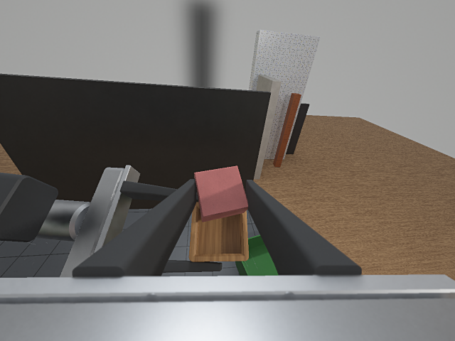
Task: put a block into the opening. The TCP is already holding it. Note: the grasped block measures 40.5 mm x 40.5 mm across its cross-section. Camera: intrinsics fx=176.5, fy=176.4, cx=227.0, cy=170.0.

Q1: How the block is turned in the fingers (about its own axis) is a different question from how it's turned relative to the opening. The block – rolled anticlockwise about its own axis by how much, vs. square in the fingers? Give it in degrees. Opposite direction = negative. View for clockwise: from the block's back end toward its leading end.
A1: 13.6
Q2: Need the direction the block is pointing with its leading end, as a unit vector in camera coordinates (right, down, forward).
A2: [-0.14, 0.42, 0.90]
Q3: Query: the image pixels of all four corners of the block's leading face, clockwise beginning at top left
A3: (195, 182), (232, 176), (242, 212), (202, 221)
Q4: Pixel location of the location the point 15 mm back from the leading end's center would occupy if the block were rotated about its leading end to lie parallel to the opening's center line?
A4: (218, 192)
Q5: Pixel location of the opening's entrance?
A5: (219, 229)
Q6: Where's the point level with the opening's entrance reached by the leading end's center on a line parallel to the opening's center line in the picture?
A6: (218, 198)
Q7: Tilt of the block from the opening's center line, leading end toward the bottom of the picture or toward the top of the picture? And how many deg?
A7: 0.3° up
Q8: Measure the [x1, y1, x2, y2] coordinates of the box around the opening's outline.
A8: [195, 207, 242, 254]
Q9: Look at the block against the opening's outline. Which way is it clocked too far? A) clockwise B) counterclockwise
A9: B
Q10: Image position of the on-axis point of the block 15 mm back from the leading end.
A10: (220, 192)
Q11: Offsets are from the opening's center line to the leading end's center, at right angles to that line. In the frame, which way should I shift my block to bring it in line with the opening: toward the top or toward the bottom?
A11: bottom
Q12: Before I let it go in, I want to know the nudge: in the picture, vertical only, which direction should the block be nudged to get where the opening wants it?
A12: Down
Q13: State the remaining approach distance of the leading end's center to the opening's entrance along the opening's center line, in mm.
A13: Hard to tell from nearly end-on: roughly 0 to 9 mm. A look from the side would help.
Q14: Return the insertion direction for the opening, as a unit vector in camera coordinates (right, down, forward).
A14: [-0.04, 0.43, 0.90]
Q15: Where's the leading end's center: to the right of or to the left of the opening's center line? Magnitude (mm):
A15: 1.1 mm left
